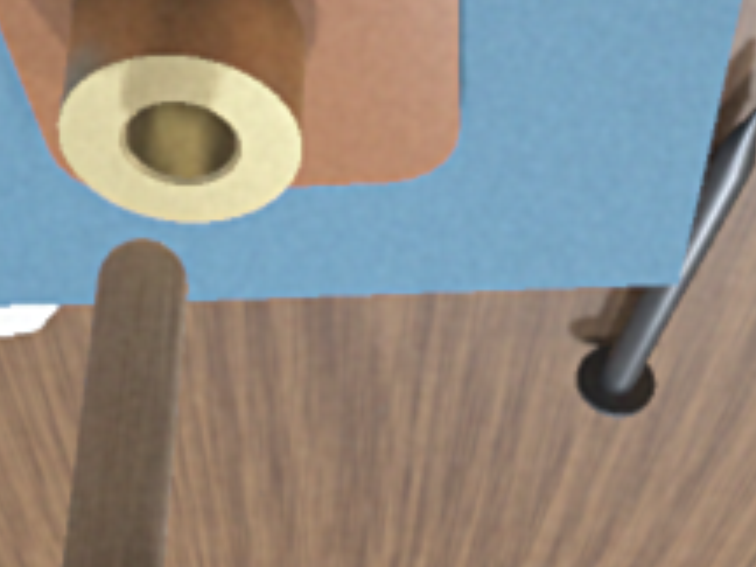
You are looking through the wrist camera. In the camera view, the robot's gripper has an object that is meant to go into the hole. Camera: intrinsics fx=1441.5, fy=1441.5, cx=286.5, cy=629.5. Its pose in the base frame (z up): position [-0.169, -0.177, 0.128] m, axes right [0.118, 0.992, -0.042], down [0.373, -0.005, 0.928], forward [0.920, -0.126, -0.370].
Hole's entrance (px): (180, 145)
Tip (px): (146, 250)
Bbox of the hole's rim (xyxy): [124, 105, 236, 182]
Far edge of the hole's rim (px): (176, 181)
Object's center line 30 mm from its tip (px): (115, 548)
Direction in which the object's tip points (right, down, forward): [0.04, -0.90, 0.44]
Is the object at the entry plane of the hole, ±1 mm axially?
No
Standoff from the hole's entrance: 12.0 mm
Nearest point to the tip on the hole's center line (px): (170, 254)
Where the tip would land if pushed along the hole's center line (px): (156, 140)
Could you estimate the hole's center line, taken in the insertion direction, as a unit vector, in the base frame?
[0.00, 0.00, -1.00]
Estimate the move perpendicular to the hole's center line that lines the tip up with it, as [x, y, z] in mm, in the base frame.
[0.7, 2.0, 0.0]
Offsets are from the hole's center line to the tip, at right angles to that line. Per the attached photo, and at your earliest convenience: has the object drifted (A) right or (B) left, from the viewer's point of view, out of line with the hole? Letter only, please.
B
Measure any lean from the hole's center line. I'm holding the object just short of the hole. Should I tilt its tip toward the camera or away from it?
Toward the camera.
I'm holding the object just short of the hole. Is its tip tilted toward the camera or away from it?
Away from the camera.
